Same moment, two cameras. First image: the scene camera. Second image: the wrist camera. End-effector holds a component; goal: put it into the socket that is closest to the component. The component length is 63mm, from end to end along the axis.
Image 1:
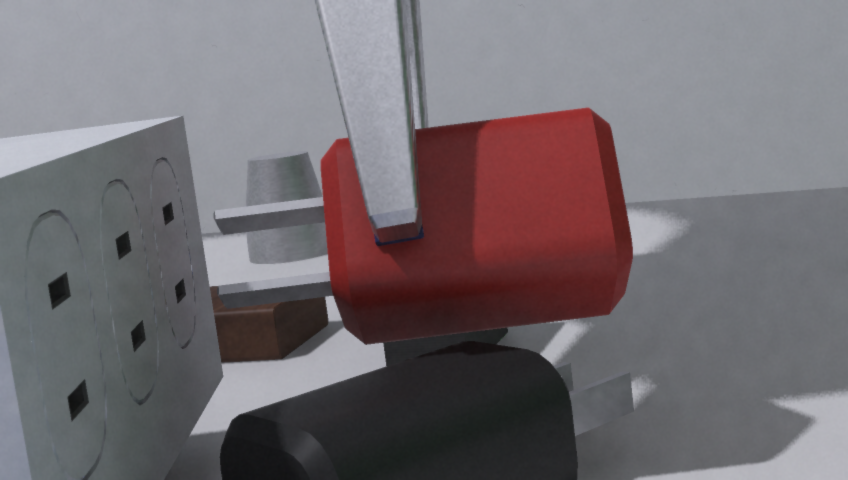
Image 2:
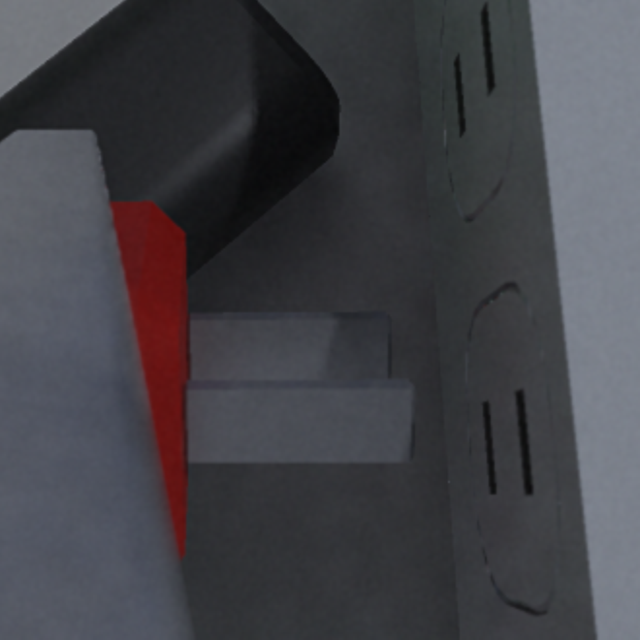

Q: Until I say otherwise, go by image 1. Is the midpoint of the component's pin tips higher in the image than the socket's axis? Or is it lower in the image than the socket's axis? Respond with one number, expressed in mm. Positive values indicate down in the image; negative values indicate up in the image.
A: 2
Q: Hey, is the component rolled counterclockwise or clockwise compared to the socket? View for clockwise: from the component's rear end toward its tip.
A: Clockwise
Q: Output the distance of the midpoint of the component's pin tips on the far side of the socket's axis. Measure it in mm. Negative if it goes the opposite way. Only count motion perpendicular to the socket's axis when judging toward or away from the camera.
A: -5
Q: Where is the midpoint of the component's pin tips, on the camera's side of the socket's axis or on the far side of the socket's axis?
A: Camera's side
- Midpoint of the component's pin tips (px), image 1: (218, 259)
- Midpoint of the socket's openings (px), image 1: (174, 252)
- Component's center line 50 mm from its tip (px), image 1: (536, 220)
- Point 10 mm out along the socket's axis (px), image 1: (236, 244)
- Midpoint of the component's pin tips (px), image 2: (402, 382)
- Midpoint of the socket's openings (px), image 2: (505, 444)
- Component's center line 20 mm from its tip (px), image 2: (162, 383)
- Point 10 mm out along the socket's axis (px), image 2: (380, 445)
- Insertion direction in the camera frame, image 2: [1.00, -0.02, -0.05]
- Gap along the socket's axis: 8 mm
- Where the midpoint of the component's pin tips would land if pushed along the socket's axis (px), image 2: (496, 381)
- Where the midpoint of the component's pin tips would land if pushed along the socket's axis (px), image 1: (169, 266)
